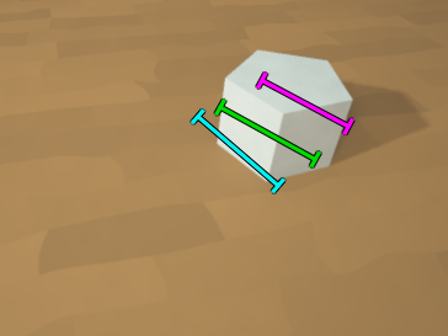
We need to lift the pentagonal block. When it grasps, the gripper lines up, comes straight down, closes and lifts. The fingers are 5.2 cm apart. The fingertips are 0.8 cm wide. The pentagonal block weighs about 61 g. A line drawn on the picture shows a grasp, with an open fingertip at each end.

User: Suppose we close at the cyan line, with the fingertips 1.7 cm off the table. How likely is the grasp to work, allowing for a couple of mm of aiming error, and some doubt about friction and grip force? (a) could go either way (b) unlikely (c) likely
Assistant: b
